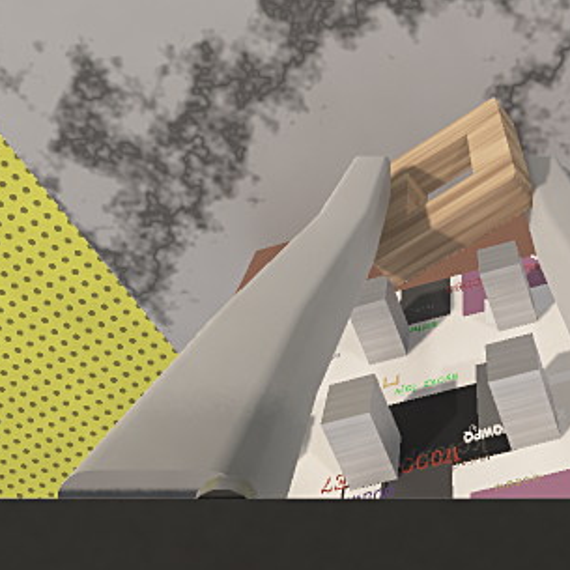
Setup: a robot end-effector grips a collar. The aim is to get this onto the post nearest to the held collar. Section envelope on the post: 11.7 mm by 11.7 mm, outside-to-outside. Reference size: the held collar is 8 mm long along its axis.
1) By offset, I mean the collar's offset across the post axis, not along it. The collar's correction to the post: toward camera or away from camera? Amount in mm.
Toward camera, 2 mm.
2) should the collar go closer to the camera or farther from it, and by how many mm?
closer to the camera, 2 mm
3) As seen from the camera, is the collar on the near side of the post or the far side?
far
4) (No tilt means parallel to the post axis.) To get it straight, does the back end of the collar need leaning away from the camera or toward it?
Away from the camera
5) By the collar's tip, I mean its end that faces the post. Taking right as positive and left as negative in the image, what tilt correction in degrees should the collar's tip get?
-19°
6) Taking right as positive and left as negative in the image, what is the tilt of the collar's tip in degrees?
19°
